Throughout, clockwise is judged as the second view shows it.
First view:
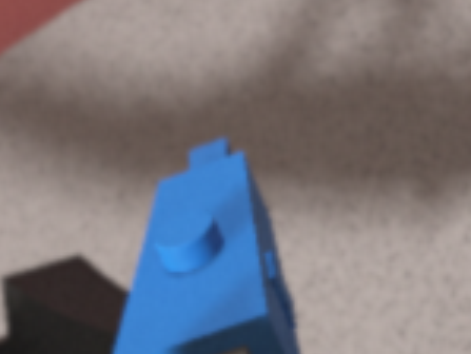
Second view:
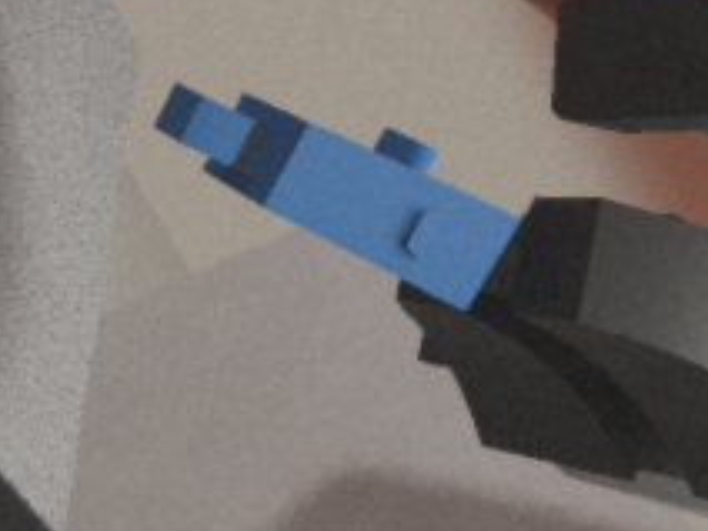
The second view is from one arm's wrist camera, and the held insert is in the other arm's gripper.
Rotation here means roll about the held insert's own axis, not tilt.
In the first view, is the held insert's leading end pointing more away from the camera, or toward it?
Away
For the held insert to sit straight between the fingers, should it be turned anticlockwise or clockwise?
Anticlockwise
